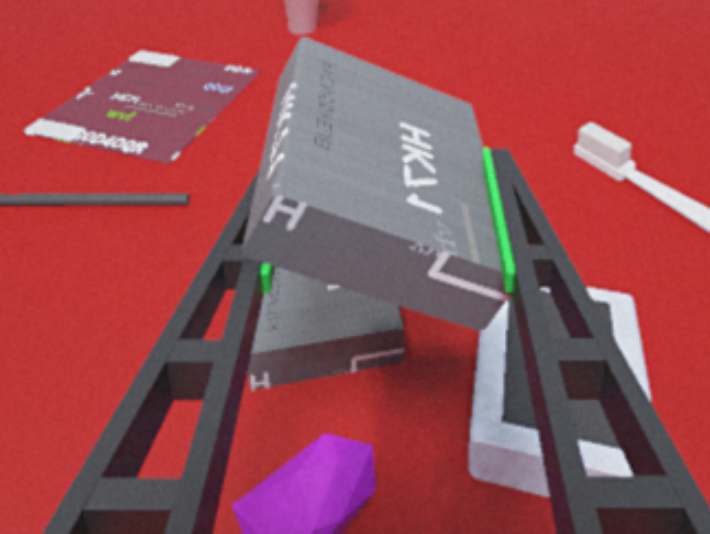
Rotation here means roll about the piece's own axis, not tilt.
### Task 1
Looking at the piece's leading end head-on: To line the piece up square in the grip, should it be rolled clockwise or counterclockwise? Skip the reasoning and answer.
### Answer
clockwise
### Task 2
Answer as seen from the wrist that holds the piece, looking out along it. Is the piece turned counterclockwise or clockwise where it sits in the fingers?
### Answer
clockwise
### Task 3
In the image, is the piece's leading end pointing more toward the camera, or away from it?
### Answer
away
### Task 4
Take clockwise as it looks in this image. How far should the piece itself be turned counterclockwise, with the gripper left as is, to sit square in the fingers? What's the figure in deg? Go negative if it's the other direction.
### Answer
+27.1
